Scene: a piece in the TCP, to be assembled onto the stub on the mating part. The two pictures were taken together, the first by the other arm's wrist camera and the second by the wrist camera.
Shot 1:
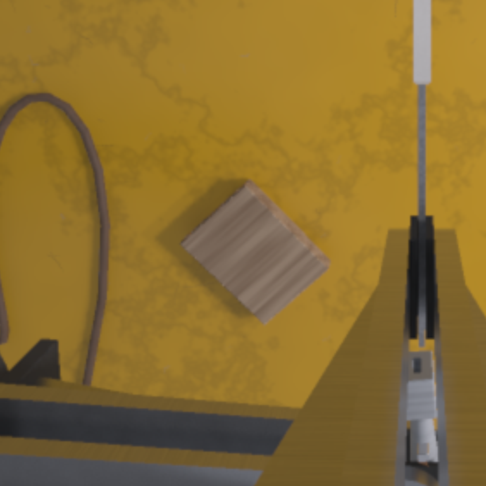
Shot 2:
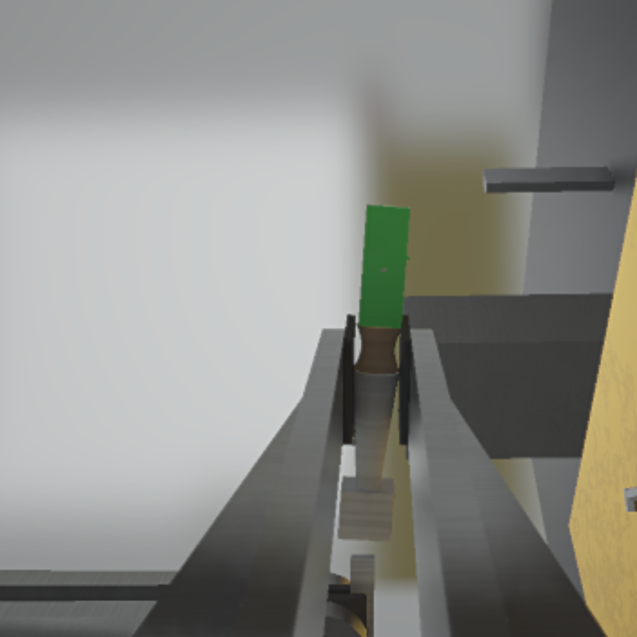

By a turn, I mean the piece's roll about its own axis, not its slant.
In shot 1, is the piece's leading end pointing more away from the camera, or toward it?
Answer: toward
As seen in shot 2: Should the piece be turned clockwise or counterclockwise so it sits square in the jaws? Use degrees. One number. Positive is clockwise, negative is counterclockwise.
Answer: 0
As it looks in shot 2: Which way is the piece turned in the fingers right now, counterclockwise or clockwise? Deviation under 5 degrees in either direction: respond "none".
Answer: none
